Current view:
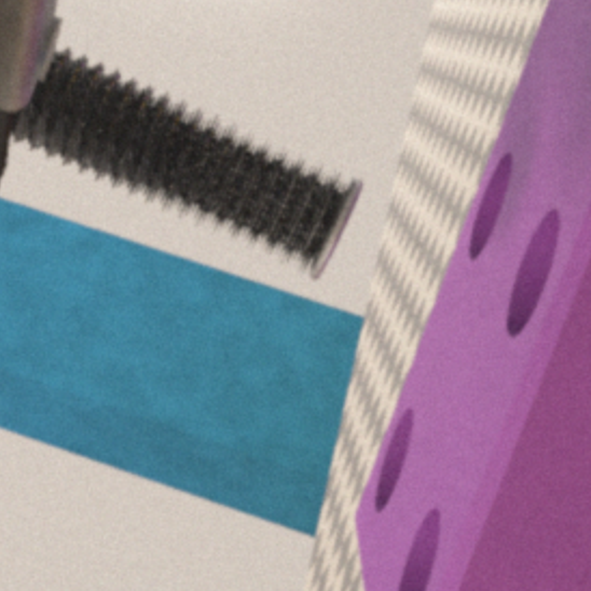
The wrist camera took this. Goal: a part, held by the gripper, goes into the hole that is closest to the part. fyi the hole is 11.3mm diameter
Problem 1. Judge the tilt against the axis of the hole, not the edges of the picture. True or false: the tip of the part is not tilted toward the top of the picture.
True
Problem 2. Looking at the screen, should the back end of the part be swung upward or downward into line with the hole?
downward
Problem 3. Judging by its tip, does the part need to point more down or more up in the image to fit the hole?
up
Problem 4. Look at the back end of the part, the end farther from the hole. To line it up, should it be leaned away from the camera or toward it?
Toward it
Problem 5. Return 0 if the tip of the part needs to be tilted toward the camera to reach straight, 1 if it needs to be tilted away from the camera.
1
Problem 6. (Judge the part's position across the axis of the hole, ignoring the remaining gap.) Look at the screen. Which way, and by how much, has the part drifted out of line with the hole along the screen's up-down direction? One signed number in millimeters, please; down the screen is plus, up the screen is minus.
+1.6 mm
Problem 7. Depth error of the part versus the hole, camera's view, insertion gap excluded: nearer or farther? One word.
farther
